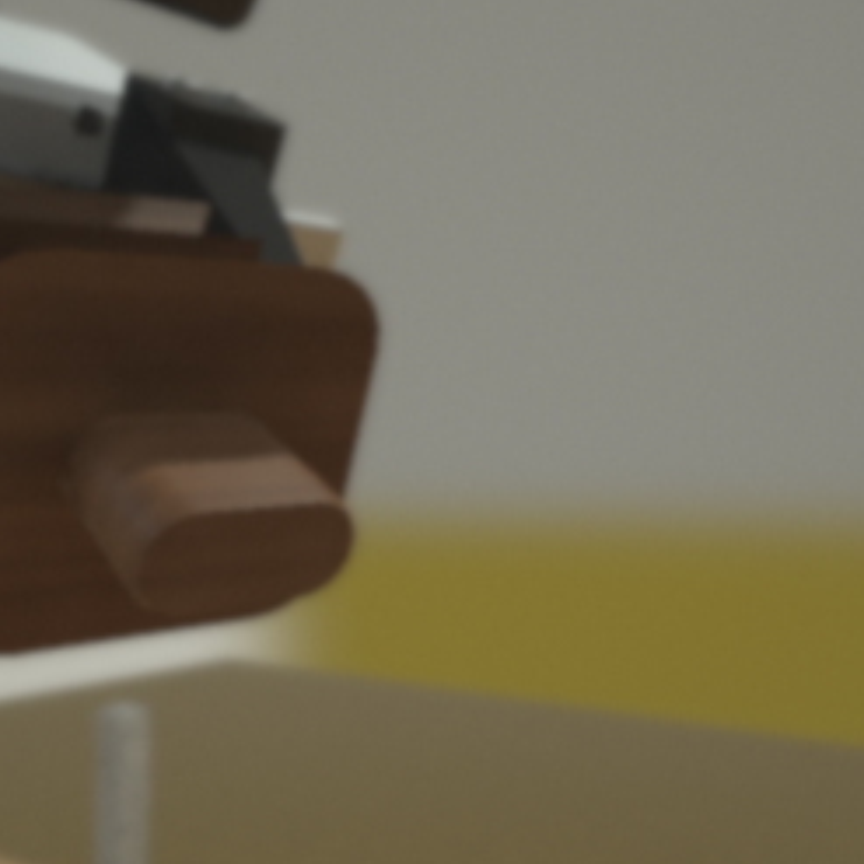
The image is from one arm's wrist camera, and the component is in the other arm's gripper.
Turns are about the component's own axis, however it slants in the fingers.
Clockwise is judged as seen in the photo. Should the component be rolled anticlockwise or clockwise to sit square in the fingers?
clockwise
